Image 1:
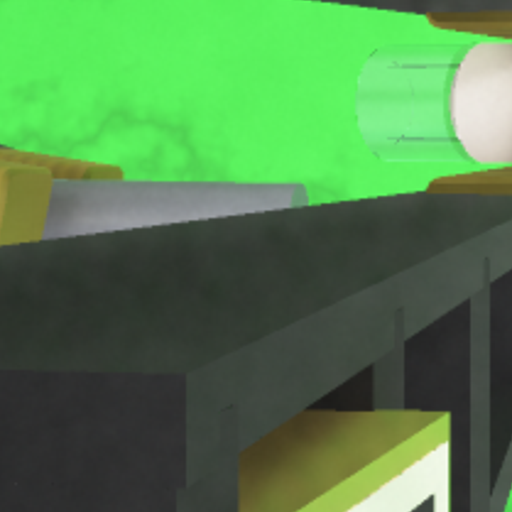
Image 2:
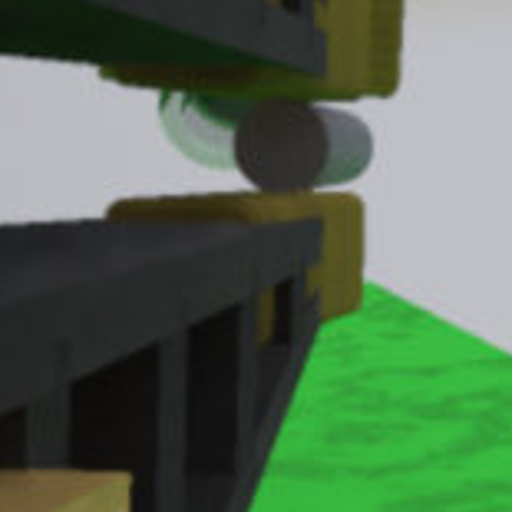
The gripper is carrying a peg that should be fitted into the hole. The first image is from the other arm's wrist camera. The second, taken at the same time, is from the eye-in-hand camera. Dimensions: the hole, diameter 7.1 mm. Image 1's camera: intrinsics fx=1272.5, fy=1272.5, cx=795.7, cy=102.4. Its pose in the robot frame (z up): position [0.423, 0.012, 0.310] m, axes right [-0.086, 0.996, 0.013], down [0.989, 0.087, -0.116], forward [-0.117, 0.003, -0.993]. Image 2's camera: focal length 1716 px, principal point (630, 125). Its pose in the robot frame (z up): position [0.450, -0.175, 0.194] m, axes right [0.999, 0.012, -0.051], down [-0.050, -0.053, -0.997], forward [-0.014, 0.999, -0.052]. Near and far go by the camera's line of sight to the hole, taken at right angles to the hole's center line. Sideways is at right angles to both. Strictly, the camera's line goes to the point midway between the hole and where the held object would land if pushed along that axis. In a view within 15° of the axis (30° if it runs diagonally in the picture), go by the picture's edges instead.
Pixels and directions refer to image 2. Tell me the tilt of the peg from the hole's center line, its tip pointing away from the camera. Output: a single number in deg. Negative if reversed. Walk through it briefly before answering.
Tip at (336, 146)
30 mm back along its center line: (284, 145)
If it were straight, that would be at (286, 306)
The difference has a component of 136.8 px closer to the camera
At about 14.15 px/mm, that's 136.8 / 14.15 = 9.7 mm
Its rear end leans asin(9.7 / 30) = 19° that way, so its tip points farther from the camera
Answer: 19
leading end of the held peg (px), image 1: (299, 214)
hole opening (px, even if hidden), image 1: (388, 102)
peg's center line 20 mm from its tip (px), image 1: (83, 212)
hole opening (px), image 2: (221, 111)
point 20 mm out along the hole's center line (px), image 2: (176, 198)
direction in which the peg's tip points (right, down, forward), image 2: [-0.06, 0.01, 1.00]
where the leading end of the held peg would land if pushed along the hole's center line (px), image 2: (347, 110)
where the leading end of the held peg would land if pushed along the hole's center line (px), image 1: (382, 217)
